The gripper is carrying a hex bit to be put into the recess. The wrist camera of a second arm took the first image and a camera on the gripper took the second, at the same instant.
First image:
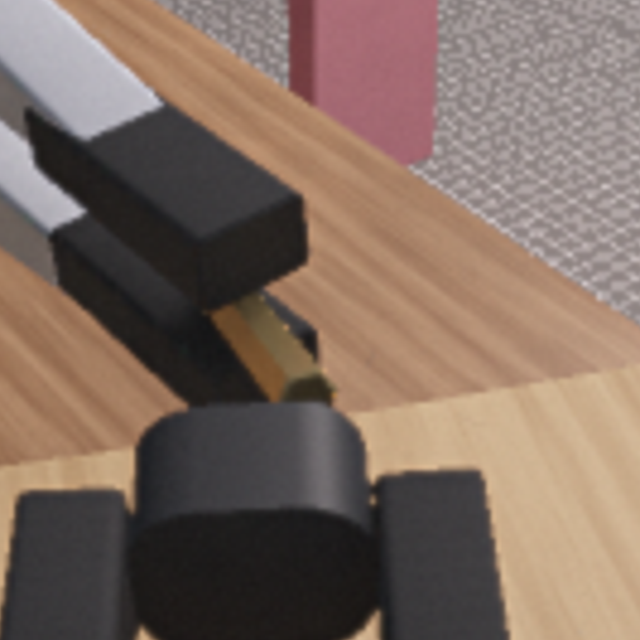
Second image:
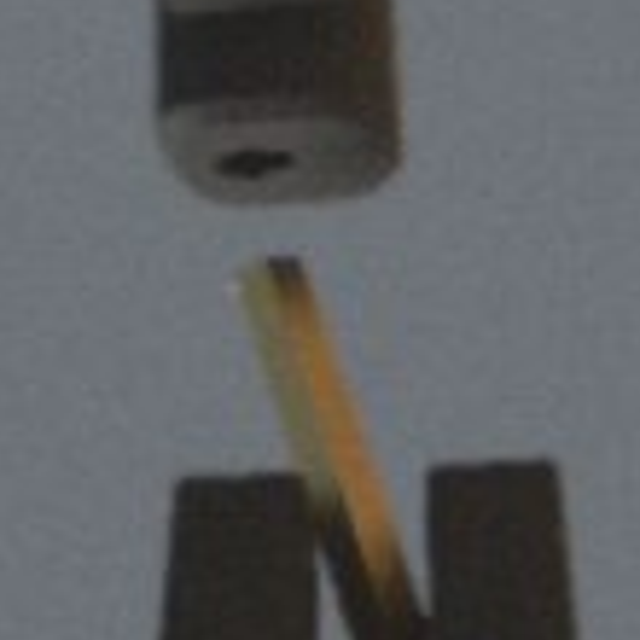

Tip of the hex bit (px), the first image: (308, 399)
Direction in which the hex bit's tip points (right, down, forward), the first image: [0.24, 0.24, -0.94]
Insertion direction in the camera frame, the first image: [-0.02, 0.53, -0.85]
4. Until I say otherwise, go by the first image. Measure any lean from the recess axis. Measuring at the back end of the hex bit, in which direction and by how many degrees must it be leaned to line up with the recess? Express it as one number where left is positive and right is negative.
-16°
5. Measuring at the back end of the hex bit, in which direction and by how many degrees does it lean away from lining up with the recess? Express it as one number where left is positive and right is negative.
+16°
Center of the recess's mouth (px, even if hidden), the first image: (245, 454)
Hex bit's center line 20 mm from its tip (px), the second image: (332, 467)
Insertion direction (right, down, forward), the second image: [-0.03, -0.92, 0.40]
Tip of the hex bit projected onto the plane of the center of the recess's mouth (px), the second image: (266, 190)
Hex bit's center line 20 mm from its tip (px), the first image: (256, 332)
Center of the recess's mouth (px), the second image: (256, 164)
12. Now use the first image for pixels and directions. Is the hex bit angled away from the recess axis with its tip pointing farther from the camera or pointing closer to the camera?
Closer
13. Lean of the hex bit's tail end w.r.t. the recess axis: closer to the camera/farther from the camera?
Farther
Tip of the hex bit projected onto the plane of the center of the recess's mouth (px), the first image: (311, 450)
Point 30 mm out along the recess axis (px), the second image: (265, 514)
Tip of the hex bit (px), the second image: (268, 275)
